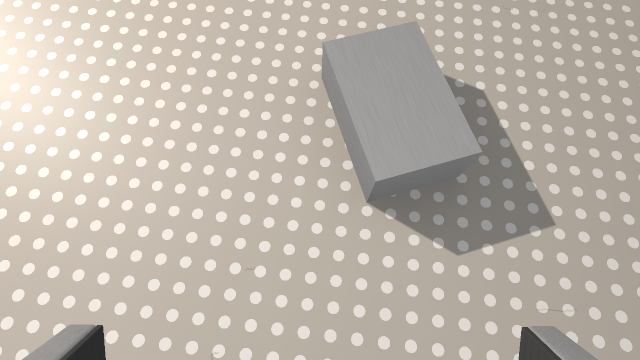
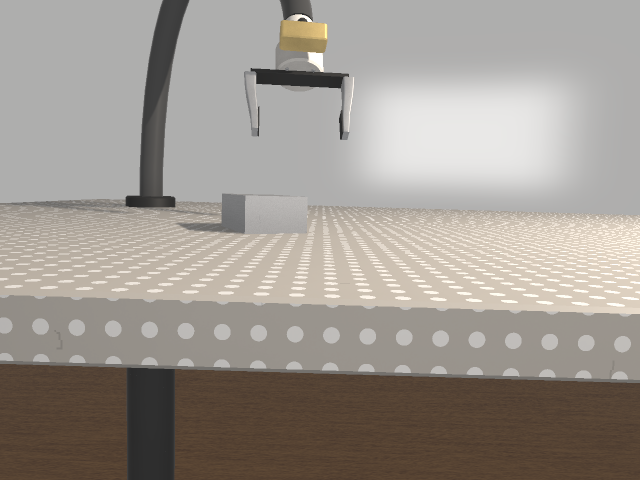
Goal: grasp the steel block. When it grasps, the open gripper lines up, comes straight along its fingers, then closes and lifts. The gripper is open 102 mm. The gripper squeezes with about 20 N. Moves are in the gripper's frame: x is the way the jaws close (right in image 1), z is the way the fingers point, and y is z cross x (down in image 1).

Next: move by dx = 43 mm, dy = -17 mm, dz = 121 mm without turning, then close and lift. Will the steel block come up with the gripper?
No.

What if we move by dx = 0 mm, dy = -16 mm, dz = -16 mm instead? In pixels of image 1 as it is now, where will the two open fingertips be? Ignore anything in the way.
[57, 331] and [565, 333]
